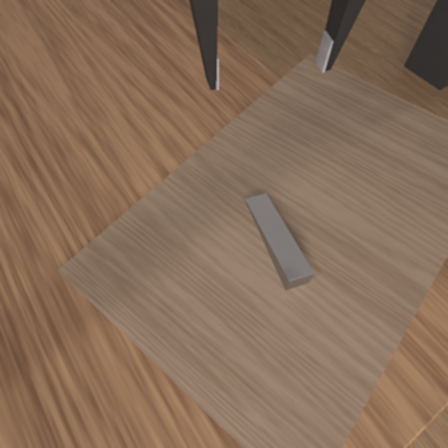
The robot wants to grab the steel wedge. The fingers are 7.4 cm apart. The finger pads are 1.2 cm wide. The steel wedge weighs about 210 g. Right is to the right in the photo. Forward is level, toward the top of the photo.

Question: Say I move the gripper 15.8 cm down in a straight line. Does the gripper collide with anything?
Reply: Yes.
